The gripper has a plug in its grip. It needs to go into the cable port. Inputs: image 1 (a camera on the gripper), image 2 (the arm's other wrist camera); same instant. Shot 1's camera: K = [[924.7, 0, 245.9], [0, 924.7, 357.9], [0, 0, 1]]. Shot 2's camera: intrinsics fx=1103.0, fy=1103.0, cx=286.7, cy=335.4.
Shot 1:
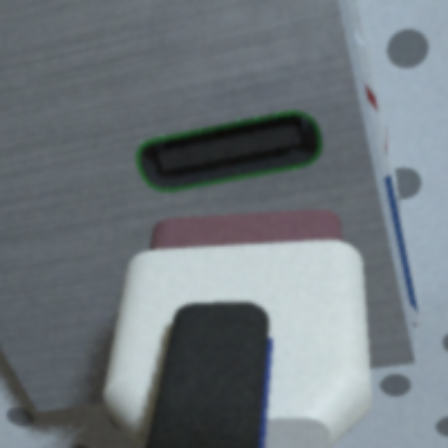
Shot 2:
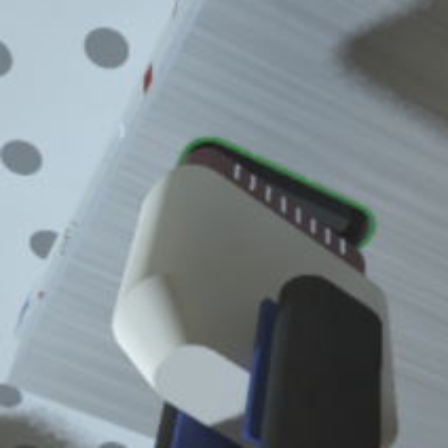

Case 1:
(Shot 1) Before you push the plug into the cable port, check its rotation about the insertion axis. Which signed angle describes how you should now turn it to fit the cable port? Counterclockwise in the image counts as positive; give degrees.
+10°
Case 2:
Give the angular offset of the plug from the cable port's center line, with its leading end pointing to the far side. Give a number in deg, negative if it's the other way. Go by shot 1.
-4
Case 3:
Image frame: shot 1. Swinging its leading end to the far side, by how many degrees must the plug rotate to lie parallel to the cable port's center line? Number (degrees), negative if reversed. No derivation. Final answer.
+4
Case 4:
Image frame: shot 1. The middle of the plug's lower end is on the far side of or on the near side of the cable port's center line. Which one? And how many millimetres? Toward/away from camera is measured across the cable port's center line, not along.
4 mm to the far side
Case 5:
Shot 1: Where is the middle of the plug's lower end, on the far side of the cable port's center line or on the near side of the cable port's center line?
far side
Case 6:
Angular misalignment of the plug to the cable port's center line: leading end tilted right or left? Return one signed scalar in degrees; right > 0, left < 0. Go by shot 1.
-5
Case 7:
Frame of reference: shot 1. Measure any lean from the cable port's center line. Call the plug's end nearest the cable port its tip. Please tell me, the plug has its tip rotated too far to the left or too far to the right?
Too far to the left.
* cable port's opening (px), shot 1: (227, 153)
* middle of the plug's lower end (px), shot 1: (246, 233)
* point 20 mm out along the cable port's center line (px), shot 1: (209, 225)
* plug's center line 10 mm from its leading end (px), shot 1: (244, 279)
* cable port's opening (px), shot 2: (277, 198)
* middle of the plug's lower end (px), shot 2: (272, 222)
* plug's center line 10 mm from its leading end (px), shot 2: (268, 264)
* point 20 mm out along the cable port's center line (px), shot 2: (270, 290)
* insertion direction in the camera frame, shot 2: [0.04, -0.68, 0.73]
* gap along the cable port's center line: 14 mm
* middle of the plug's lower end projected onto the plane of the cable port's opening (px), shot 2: (277, 158)
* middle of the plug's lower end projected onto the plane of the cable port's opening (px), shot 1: (256, 181)
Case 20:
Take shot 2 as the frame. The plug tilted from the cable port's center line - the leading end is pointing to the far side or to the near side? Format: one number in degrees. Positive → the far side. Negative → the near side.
+7
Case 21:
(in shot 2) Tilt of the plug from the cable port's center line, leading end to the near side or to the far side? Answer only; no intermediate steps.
far side
